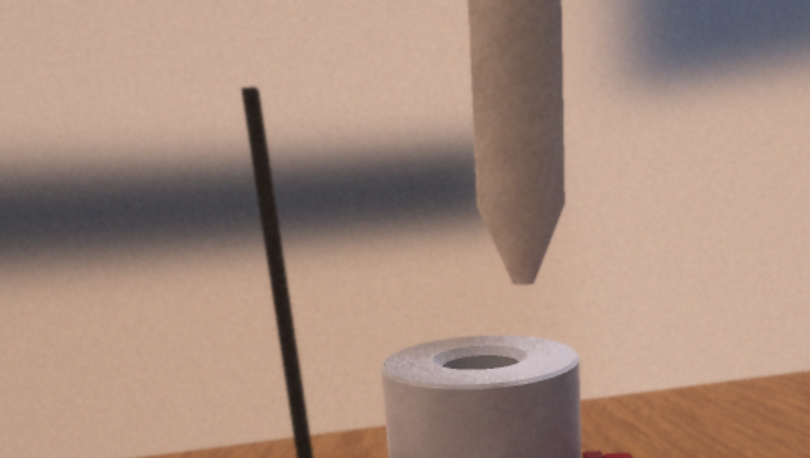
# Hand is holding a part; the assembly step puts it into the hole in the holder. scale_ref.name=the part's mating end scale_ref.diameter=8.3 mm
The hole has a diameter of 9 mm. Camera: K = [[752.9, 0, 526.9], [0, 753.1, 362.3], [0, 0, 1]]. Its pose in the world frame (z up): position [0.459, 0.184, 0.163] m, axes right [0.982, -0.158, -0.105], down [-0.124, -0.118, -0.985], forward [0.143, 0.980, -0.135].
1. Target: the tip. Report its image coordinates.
(523, 283)
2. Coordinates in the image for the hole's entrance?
(480, 356)
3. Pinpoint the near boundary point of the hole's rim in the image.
(479, 367)
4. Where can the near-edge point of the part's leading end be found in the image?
(523, 285)
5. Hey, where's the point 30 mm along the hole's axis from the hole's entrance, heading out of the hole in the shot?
(465, 79)
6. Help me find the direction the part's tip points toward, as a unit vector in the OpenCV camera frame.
[0.03, 0.97, 0.25]
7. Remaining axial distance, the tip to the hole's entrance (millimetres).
10.1 mm
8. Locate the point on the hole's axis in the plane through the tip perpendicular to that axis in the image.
(475, 269)
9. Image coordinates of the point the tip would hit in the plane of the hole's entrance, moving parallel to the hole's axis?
(527, 382)
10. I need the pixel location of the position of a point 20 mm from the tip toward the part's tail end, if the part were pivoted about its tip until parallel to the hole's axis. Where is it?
(515, 63)
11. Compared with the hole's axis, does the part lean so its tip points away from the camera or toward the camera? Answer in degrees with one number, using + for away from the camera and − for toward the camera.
-0.3
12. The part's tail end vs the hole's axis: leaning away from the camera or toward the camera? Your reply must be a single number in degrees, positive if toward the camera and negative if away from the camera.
-0.3
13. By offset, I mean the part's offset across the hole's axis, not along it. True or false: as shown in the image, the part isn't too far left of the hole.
True
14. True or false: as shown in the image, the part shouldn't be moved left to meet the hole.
False
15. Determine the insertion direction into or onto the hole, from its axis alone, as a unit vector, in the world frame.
[-0.05, 0.14, -0.99]
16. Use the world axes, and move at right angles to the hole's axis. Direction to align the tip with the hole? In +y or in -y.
+y
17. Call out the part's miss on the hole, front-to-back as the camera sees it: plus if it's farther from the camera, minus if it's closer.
-11.3 mm
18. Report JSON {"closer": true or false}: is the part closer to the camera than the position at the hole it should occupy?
{"closer": true}
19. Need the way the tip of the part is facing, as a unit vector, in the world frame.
[-0.05, 0.13, -0.99]
